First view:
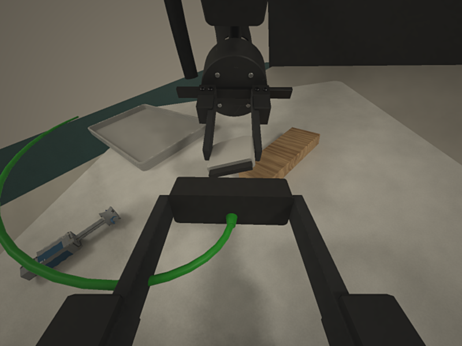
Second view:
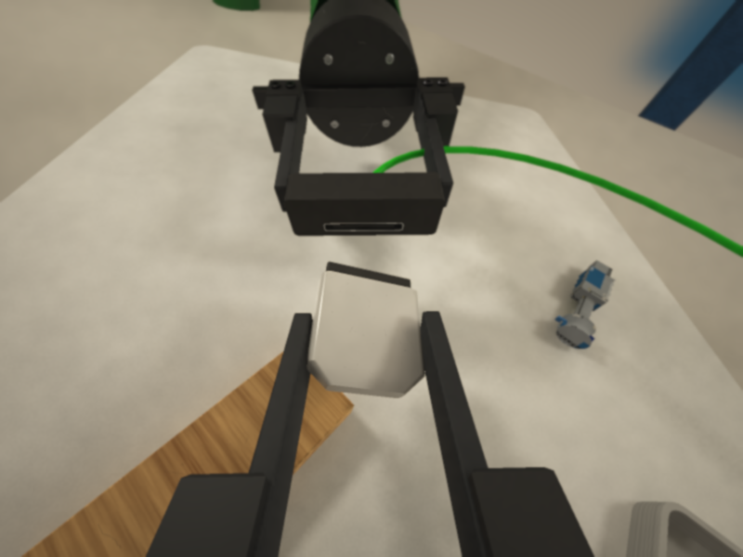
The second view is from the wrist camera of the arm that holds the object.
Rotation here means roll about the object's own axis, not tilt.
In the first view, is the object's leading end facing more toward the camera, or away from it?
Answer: toward

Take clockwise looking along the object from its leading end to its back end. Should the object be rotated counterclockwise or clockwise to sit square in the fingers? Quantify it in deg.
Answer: 18 deg clockwise

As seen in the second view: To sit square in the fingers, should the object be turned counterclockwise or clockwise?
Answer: counterclockwise

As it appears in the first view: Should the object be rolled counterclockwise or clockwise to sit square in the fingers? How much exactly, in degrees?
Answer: 18 deg clockwise
